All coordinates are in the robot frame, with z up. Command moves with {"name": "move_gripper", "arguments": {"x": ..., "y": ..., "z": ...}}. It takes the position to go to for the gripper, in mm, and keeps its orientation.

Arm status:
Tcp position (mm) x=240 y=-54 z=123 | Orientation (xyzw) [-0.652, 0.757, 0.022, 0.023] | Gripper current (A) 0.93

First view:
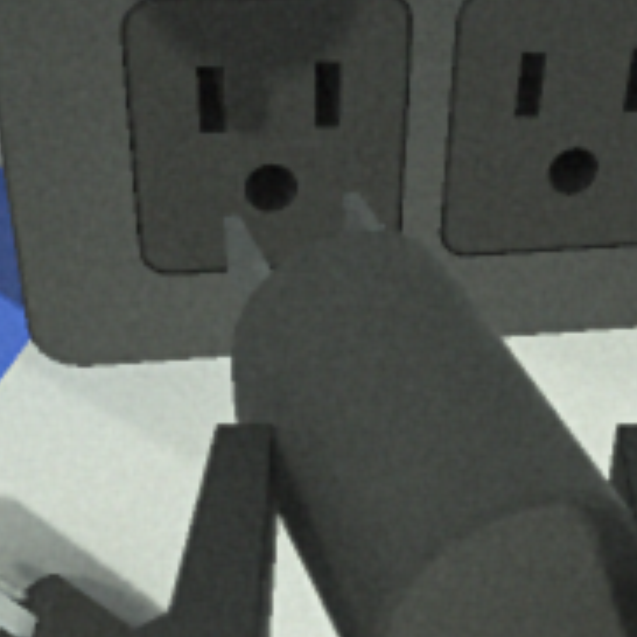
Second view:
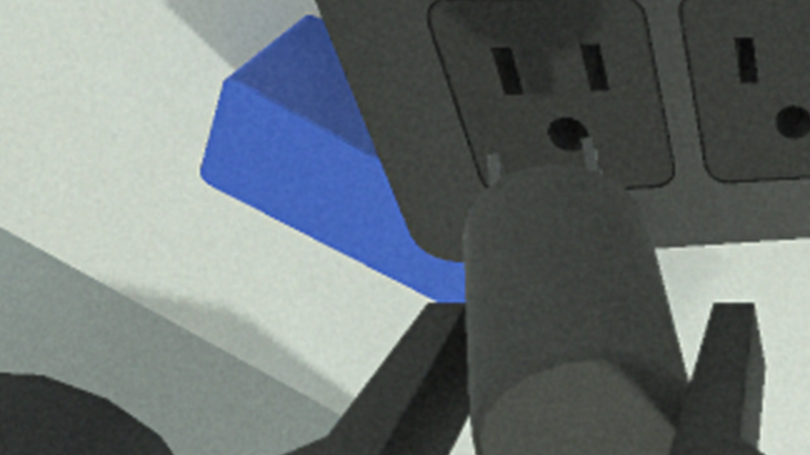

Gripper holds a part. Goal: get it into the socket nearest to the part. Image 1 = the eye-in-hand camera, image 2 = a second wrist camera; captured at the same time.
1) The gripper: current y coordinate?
-54
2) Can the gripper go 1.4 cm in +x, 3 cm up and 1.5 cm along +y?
{"name": "move_gripper", "arguments": {"x": 254, "y": -39, "z": 153}}
